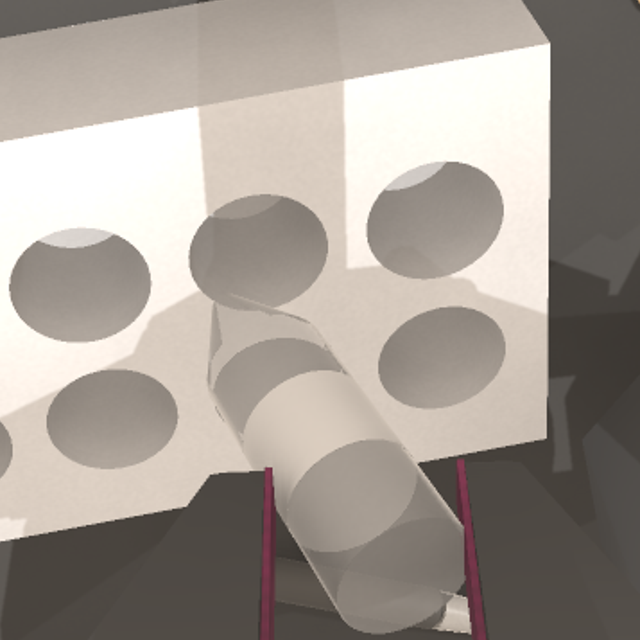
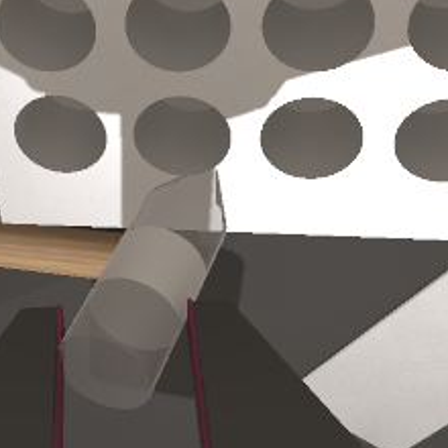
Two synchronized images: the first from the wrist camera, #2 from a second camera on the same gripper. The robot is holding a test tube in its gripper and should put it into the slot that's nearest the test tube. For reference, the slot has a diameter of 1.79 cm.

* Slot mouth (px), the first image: [258, 254]
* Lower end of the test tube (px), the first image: [226, 306]
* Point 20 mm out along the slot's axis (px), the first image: [284, 352]
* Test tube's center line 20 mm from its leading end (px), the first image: [290, 403]
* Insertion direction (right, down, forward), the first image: [-0.14, -0.60, 0.79]
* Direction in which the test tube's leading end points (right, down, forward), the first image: [-0.36, -0.54, 0.76]
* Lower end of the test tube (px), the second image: [208, 172]
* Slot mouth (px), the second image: [181, 137]
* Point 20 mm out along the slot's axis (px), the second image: [170, 206]
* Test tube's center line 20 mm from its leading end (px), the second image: [169, 245]
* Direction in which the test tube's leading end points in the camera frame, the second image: [0.42, -0.61, 0.67]
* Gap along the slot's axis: 9.9 mm
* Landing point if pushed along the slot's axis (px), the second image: [212, 139]
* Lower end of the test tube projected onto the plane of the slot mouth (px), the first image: [215, 259]

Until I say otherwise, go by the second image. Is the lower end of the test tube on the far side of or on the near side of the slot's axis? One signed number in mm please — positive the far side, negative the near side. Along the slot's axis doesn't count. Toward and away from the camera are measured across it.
-0.4

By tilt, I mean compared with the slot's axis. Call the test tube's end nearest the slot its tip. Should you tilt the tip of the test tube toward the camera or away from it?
away

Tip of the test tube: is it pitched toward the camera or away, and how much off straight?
Toward, 2°

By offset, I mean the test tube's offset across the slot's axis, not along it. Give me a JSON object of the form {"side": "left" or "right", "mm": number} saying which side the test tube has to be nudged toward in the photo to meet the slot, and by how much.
{"side": "left", "mm": 5.5}

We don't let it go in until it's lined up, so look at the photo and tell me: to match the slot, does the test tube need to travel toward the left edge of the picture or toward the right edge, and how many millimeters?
Toward the left edge, 5.5 mm

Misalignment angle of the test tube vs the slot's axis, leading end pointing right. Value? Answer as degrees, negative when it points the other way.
+13

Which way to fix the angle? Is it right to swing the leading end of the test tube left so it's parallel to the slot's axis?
Yes
